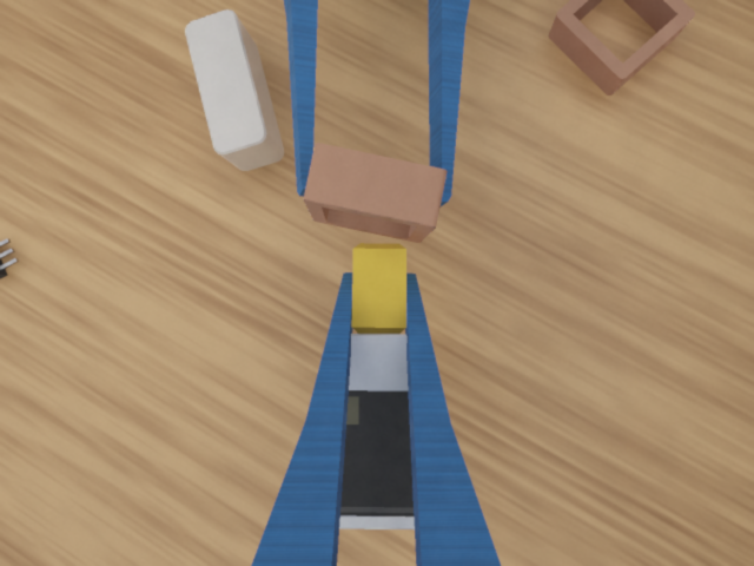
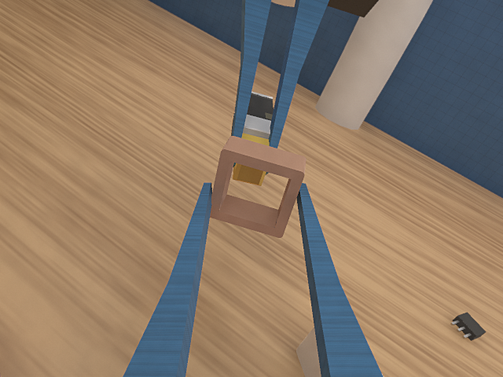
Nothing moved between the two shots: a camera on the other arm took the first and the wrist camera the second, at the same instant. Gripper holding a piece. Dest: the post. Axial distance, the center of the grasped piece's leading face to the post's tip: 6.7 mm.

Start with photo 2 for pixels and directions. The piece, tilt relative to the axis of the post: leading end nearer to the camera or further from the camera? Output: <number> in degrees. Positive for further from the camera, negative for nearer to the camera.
7

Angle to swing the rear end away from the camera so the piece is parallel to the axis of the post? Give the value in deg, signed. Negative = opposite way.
7

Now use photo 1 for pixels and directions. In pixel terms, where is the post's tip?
(379, 247)

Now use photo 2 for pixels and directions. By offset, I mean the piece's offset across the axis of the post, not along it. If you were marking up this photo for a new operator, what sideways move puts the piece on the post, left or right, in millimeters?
Left, 4 mm

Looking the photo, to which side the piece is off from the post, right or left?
Right

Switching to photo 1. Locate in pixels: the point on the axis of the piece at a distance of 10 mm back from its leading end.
(374, 192)

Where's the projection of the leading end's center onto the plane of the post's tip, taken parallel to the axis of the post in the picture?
(367, 245)

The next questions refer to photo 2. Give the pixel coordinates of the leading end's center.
(258, 179)

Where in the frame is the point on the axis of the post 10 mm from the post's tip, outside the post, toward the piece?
(250, 184)

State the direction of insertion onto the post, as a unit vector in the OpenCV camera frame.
[0.01, -0.60, 0.80]

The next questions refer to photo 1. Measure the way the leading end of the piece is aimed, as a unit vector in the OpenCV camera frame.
[-0.20, 0.98, -0.05]

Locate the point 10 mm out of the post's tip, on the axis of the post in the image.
(380, 215)

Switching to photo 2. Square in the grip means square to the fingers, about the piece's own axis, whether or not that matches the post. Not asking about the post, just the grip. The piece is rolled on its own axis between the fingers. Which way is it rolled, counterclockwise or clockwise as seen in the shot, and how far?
Clockwise, 13°

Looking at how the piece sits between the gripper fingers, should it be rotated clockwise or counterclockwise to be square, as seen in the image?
Counterclockwise

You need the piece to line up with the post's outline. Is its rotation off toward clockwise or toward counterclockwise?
It's off toward counterclockwise.

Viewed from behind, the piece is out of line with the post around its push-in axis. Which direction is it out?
Counterclockwise

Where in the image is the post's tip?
(250, 173)

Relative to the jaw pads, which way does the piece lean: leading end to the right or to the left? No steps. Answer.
Right

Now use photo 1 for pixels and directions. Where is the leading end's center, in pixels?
(368, 224)

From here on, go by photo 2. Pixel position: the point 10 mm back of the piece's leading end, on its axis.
(255, 189)

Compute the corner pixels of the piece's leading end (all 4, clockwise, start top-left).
(230, 134), (307, 156), (284, 219), (215, 199)

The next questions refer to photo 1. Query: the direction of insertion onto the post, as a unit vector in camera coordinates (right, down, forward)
[-0.01, 0.99, -0.13]

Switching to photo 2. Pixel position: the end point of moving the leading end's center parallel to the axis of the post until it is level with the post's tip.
(258, 171)

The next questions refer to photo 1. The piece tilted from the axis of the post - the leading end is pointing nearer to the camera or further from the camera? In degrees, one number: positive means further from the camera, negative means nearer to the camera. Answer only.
5

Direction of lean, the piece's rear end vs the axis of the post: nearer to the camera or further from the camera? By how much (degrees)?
5° nearer

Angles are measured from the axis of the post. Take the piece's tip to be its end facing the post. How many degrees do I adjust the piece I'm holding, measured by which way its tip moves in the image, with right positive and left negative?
11°

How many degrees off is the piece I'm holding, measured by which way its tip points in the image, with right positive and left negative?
-11°
